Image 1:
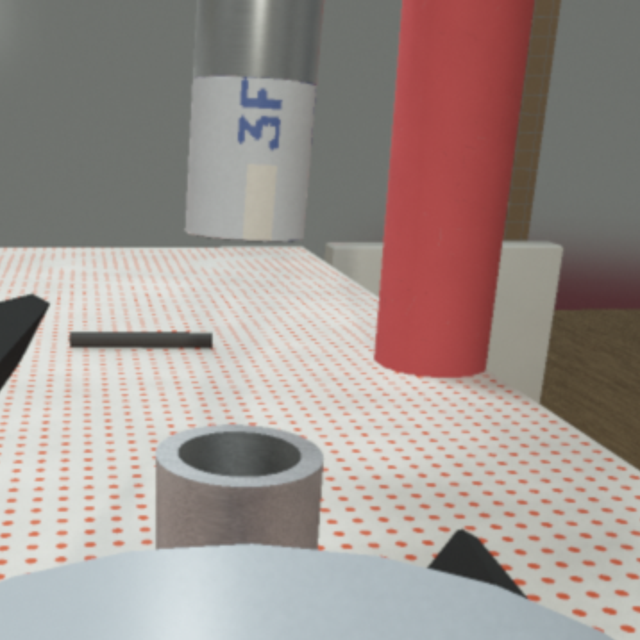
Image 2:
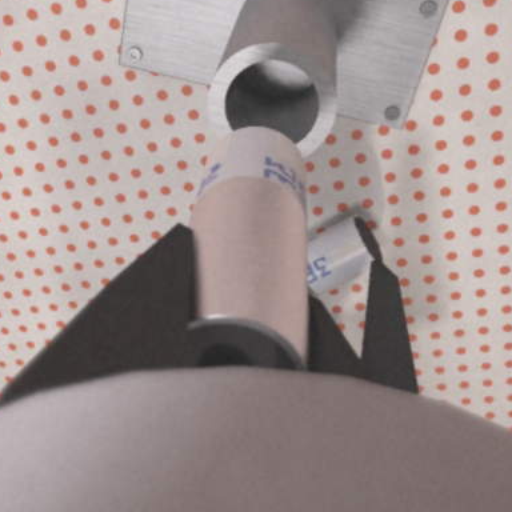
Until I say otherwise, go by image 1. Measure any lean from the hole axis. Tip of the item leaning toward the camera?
Yes
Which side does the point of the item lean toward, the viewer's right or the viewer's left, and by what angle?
The viewer's left, 2°
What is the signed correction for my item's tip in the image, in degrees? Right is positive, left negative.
2°
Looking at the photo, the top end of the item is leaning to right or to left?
right
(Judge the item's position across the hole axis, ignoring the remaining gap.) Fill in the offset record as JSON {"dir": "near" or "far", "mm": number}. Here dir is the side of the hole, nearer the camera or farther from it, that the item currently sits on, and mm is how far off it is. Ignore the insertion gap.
{"dir": "far", "mm": 1}
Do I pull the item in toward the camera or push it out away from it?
Pull it in toward the camera, 1 mm.
